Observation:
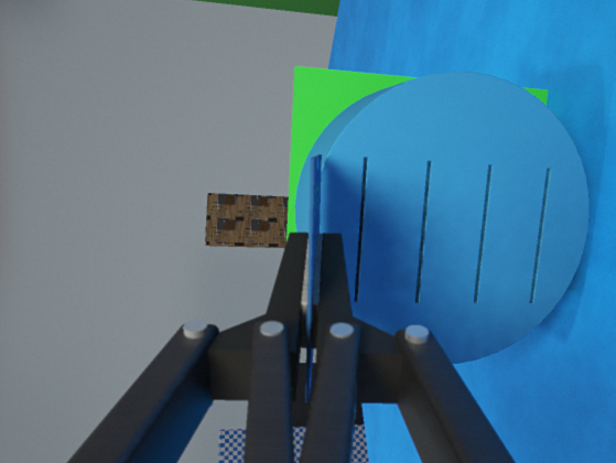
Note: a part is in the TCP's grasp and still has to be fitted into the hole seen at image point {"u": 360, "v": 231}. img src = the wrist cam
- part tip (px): (318, 230)
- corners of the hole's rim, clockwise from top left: (364, 160), (367, 160), (357, 298), (354, 298)
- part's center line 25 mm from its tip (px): (316, 241)
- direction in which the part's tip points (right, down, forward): [-0.02, -0.19, 0.98]
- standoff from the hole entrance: 4.5 mm
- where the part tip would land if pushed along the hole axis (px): (316, 228)
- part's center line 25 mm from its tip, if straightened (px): (330, 242)

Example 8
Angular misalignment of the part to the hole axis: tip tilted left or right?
right

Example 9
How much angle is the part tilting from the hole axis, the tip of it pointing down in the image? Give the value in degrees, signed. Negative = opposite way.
1

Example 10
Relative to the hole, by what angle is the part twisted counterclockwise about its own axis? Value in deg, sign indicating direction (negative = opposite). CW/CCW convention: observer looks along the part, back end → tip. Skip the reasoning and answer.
2

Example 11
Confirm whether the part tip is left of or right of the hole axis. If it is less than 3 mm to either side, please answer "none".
left

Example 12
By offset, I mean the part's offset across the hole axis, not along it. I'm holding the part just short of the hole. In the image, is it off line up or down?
up
